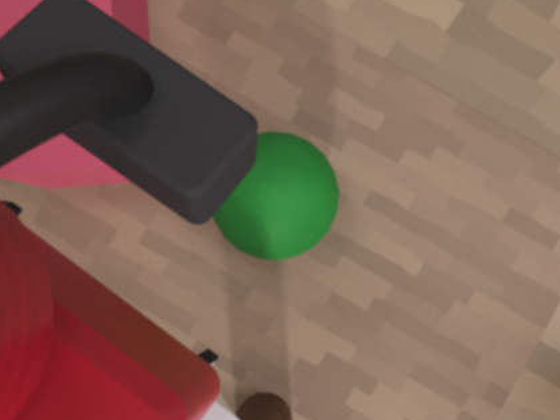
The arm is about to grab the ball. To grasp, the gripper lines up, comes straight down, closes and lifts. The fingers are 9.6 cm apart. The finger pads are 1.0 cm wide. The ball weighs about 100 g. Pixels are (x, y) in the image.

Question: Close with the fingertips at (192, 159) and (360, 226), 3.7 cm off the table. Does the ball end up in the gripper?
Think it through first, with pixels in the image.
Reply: Way in: clear.
The fingers overlap it by 3.1 cm from their tips.
Width at the pads: 6.7 cm
Once gripped, the pads press on it about 10° from head-on.
Weight: about 100 g
Center of mass: (274, 195), 0.3 cm horizontally from the middle of where it's gripped
The pads can hold that.
Answer: Yes.
